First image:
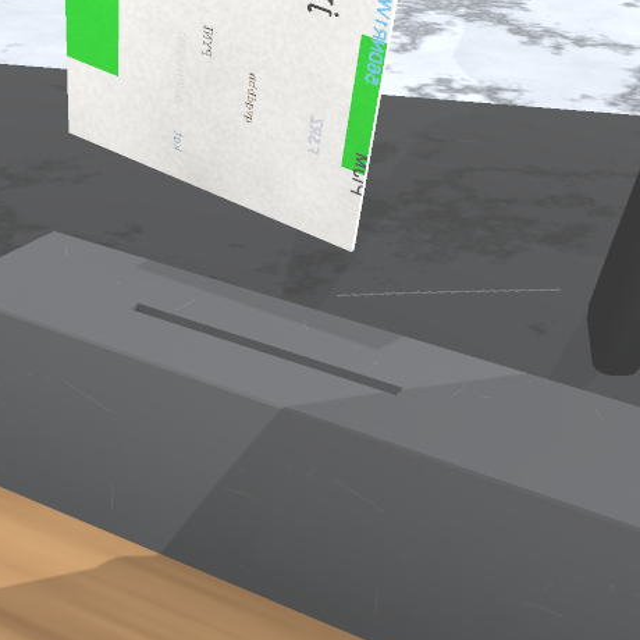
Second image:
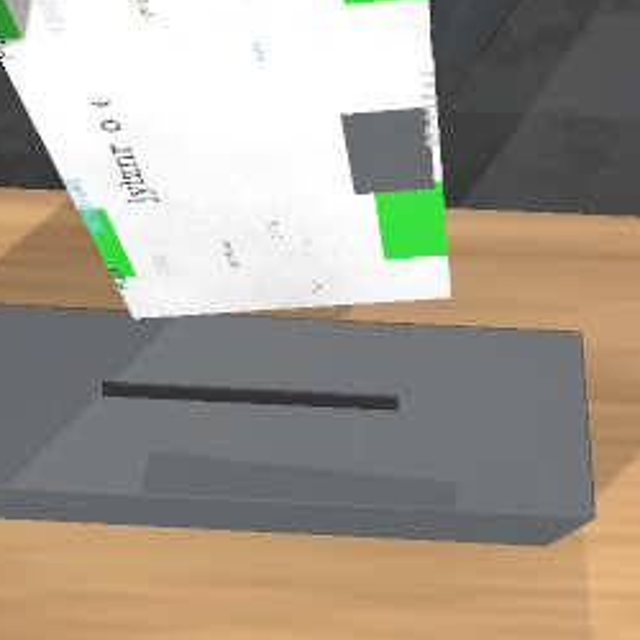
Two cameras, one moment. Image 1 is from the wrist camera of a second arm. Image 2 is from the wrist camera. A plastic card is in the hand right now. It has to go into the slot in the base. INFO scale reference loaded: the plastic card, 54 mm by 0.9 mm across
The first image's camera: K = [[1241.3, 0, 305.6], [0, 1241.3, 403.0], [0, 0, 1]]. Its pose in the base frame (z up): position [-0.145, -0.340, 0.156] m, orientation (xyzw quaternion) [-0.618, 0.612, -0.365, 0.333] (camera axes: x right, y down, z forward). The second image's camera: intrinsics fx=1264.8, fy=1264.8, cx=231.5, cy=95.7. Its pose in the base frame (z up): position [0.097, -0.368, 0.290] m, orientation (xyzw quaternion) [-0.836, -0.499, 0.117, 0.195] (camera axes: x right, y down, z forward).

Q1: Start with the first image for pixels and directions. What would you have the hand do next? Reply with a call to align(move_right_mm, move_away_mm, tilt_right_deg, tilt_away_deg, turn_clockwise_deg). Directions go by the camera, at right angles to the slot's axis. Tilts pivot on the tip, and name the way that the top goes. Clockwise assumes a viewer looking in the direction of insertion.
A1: align(9.5, 3.8, -3, 14, 3)
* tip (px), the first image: (206, 189)
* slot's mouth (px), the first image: (259, 346)
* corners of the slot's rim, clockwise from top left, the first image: (128, 308), (138, 303), (403, 388), (395, 395)
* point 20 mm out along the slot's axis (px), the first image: (262, 243)
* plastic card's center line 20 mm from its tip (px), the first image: (213, 80)
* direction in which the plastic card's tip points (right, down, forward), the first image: [-0.11, 0.71, 0.70]
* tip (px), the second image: (289, 306)
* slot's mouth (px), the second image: (250, 395)
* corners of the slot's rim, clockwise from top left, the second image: (103, 380), (399, 395), (399, 410), (101, 396)
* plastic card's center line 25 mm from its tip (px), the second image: (267, 231)
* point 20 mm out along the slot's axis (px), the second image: (251, 369)
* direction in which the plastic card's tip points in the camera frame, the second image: [0.17, 0.59, 0.79]
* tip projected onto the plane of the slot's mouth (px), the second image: (283, 353)
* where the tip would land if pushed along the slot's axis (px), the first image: (206, 355)
